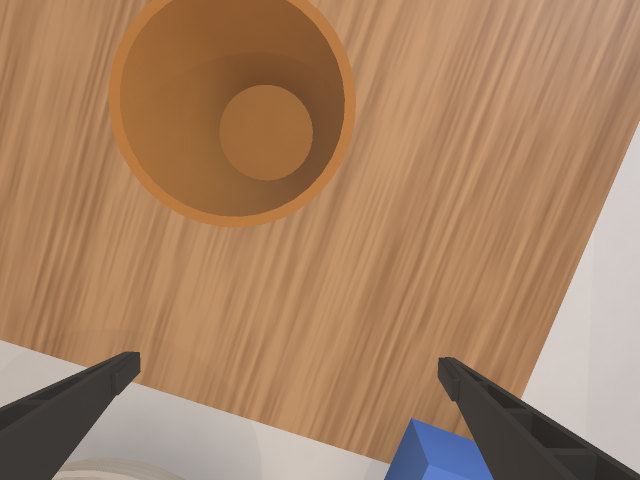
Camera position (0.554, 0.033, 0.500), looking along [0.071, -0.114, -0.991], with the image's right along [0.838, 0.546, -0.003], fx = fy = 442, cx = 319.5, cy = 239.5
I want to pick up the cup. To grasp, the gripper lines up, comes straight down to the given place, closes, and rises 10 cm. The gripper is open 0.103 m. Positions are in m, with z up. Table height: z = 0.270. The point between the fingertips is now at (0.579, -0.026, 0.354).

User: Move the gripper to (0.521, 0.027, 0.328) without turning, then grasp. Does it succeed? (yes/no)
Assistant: yes
